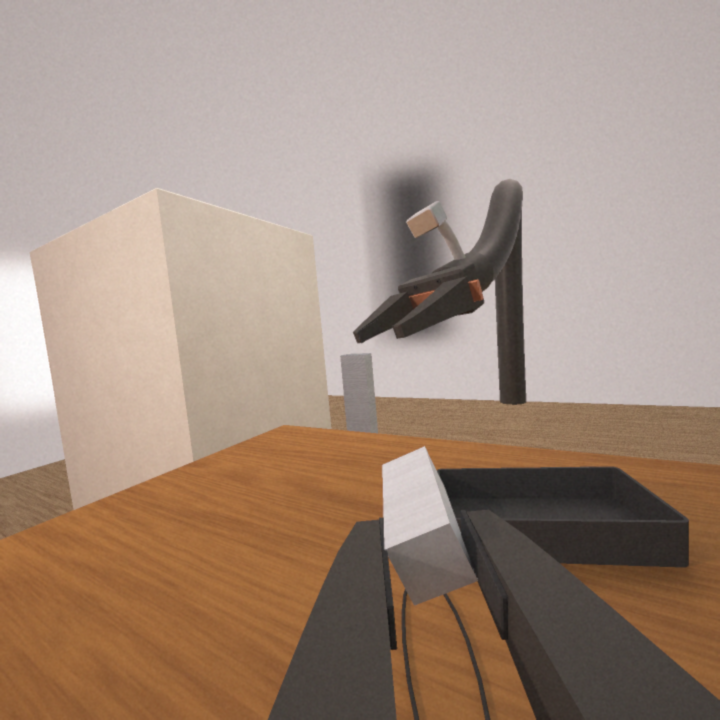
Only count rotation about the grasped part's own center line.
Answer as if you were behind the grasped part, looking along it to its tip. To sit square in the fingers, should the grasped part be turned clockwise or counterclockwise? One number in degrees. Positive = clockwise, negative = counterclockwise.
+21
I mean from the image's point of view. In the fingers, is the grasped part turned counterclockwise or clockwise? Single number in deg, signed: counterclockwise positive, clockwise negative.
+21
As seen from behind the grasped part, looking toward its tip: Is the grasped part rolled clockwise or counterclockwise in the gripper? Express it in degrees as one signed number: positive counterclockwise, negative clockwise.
+21
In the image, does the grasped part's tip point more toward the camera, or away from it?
Away
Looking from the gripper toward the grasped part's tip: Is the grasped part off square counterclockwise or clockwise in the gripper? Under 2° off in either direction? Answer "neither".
Counterclockwise
